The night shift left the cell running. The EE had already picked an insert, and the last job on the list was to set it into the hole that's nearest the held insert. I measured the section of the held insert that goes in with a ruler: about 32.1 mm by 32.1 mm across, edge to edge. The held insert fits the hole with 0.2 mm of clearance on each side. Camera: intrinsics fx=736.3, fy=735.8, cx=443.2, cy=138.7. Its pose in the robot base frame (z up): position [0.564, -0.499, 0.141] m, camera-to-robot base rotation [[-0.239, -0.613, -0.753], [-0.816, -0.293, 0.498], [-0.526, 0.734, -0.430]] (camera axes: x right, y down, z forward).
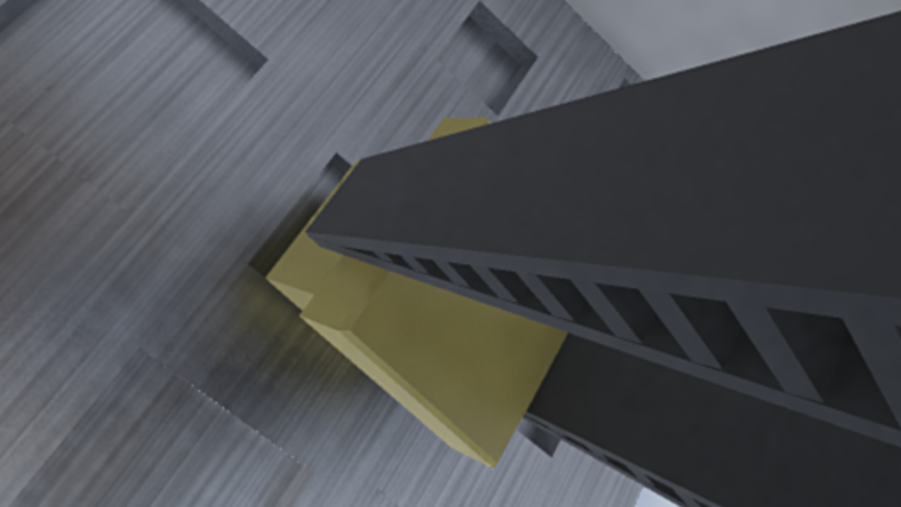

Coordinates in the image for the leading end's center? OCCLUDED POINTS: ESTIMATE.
(357, 261)
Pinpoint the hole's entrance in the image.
(348, 250)
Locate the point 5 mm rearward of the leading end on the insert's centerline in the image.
(370, 264)
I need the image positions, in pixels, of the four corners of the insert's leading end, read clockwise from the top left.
(354, 164), (432, 248), (360, 357), (268, 276)
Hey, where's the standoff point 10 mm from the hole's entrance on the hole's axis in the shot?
(363, 247)
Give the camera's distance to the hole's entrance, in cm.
17.3 cm
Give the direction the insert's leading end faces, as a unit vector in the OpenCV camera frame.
[-0.64, -0.01, 0.77]
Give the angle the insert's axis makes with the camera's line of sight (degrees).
35°
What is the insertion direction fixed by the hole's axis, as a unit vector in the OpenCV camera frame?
[-0.44, 0.20, 0.88]
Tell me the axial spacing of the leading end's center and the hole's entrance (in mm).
4.8 mm
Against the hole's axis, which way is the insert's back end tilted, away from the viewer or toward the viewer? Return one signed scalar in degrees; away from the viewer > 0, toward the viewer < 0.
12
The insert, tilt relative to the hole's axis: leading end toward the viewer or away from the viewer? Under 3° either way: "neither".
Toward
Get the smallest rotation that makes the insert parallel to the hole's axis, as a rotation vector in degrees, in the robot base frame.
[0, 0, 18]
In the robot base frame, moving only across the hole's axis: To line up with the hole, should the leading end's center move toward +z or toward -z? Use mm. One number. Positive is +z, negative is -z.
-1.9
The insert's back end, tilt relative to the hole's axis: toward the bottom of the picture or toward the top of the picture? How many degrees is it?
Down, 13°
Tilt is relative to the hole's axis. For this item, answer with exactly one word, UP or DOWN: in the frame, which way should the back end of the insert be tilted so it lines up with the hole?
UP
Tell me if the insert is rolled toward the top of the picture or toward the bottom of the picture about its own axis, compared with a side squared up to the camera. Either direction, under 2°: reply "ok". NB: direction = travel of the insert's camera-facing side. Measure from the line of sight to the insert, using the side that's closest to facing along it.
Up
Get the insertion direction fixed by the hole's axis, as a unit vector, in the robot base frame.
[-0.67, 0.74, 0.00]
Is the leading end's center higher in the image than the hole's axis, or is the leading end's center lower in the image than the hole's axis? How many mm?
Lower, 2.9 mm
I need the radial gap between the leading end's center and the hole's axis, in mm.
2.9 mm
